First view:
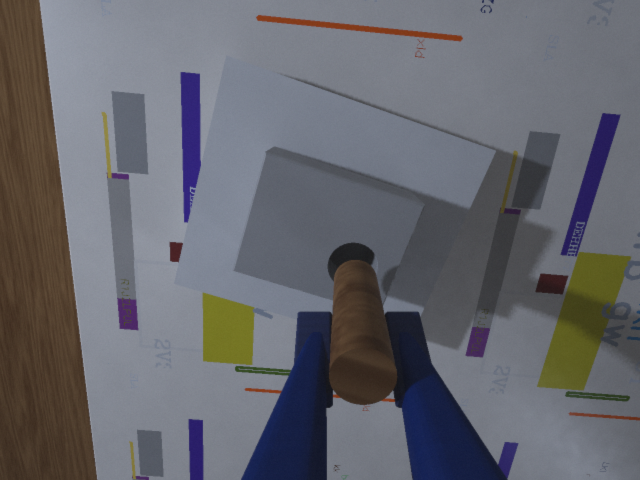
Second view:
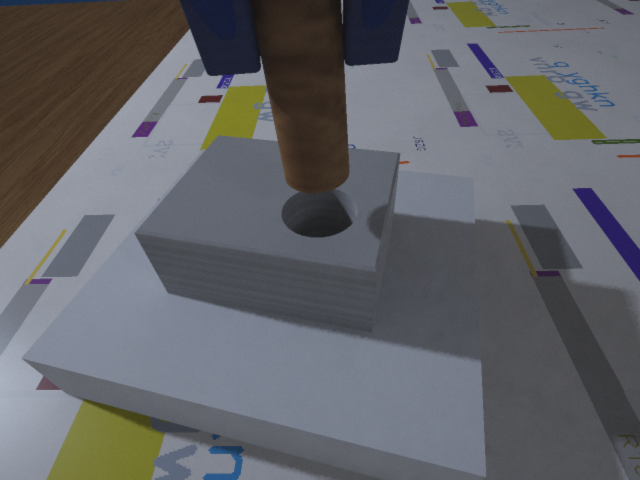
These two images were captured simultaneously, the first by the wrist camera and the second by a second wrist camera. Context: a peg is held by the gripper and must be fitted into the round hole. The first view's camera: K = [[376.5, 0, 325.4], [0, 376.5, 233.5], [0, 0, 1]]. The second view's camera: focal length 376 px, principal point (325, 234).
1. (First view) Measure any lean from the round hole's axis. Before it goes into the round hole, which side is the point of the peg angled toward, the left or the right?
It's angled toward the right.

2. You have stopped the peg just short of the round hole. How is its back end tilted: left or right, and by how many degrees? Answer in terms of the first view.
Left, 2°
